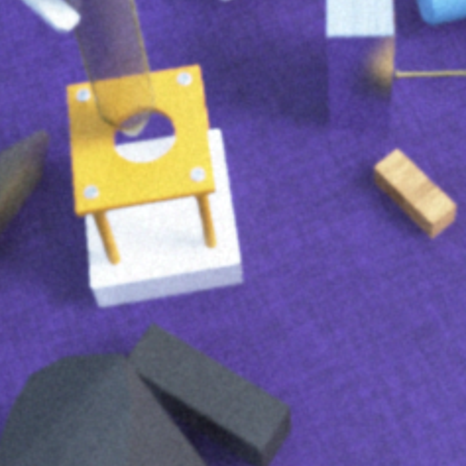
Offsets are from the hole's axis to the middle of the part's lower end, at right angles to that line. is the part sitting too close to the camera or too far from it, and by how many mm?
too far from the camera, 2.3 mm
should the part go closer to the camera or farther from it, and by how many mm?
closer to the camera, 2.3 mm
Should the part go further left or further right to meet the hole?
right
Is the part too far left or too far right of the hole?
left
